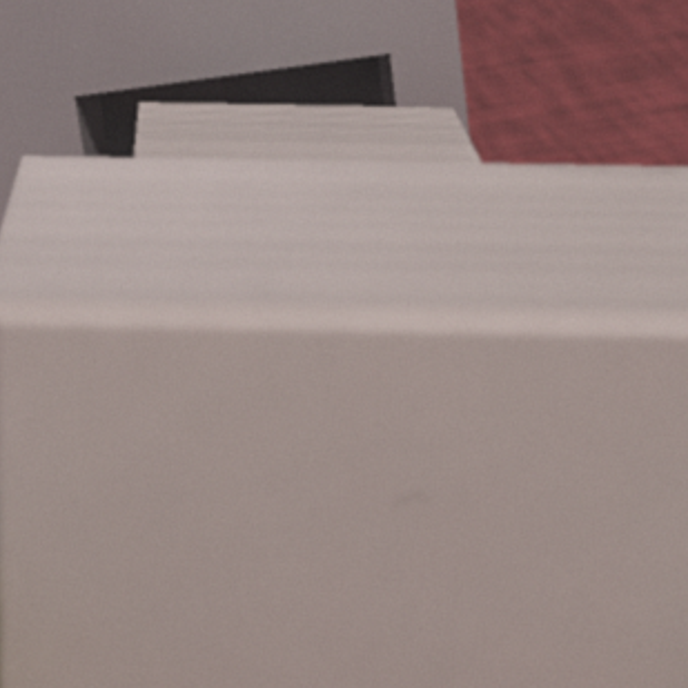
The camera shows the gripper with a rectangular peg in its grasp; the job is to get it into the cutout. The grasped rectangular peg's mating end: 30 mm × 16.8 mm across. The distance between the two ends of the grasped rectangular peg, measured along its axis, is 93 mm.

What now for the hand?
Twist the rectangular peg 9° counterclockwise, as seen from its rear end. Shift the rectangular peg 4.7 mm left. Then guide it straight in.

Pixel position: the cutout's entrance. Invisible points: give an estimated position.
(243, 163)

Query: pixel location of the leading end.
(292, 185)

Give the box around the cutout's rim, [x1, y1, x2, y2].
[74, 53, 410, 270]

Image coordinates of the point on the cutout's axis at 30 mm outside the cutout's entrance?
(246, 259)

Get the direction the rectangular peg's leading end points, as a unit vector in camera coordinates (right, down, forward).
[0.01, -0.28, 0.96]

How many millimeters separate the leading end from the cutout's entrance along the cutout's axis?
8.5 mm

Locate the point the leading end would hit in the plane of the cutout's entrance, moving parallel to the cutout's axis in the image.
(289, 161)

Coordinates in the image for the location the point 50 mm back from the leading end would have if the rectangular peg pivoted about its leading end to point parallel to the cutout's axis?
(314, 383)
